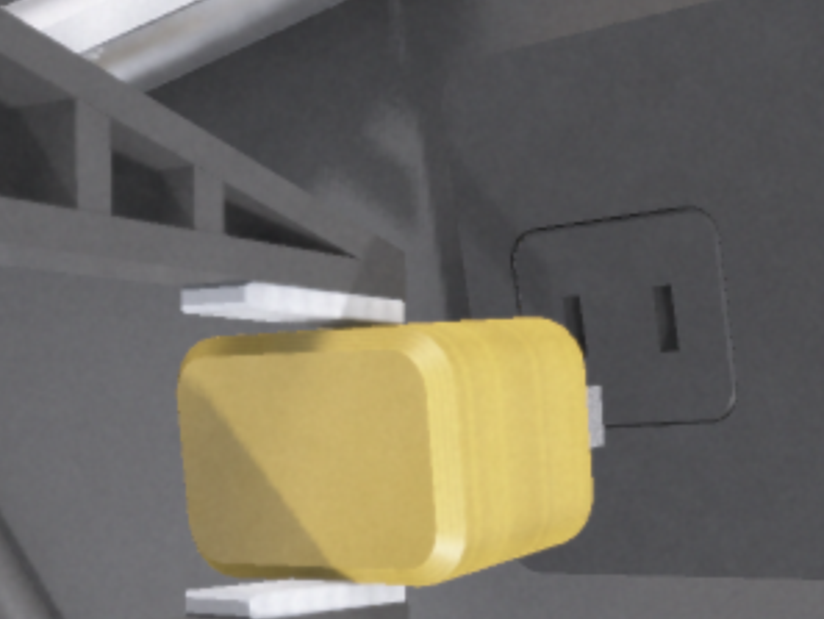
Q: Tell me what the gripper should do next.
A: Swing the held mains plug's back end 2.5° down in the image and 8.3° away from the camera, pivoting on its tip. Turn it 2.6° counterclockwise, as seen from its back end. Move the held mains plug 8 mm up in the image and 5 mm towards the camera. Then guide it straight in.
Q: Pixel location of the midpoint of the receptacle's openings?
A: (619, 323)
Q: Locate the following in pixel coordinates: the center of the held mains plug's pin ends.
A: (547, 416)
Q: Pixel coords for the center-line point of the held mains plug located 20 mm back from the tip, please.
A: (442, 435)
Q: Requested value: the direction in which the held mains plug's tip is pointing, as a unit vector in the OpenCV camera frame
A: [0.47, -0.15, 0.87]
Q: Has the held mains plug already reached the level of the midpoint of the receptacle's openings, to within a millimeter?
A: No
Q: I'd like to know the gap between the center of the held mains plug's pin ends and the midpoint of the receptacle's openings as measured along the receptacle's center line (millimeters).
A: 10
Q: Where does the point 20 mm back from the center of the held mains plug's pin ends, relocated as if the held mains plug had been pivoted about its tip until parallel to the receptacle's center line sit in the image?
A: (422, 448)
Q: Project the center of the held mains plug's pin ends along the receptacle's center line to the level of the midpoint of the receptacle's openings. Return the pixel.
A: (599, 402)
